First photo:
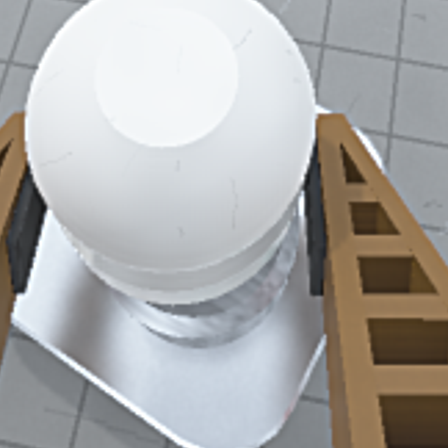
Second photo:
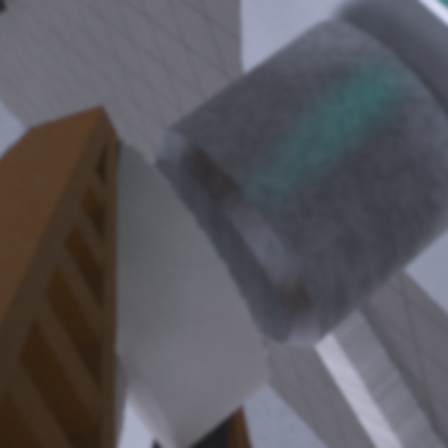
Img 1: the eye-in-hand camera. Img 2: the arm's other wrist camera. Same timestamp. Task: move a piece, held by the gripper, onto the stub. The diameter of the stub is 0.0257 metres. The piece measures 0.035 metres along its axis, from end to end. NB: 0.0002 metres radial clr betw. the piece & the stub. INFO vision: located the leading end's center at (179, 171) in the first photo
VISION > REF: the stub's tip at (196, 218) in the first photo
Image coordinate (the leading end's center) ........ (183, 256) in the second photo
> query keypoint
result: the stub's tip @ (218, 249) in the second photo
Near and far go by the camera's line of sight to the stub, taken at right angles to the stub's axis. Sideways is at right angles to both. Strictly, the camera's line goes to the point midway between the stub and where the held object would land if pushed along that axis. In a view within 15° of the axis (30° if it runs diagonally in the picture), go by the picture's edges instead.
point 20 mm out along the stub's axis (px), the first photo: (188, 184)
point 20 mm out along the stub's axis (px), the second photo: (48, 381)
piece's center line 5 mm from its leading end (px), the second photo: (143, 285)
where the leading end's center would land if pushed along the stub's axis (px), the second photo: (199, 244)
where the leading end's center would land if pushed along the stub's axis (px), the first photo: (180, 175)
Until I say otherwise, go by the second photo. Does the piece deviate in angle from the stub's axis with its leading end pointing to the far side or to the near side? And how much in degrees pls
near side, 0.3°
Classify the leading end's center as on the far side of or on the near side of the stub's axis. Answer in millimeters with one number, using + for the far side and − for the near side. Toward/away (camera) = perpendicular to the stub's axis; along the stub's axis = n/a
5.3
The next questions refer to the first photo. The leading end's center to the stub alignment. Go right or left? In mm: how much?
right, 2.1 mm
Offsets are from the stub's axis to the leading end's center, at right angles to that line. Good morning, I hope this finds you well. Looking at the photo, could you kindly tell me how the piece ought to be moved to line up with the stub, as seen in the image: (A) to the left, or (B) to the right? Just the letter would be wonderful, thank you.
B
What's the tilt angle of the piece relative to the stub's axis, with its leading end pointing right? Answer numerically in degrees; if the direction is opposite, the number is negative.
-1.3
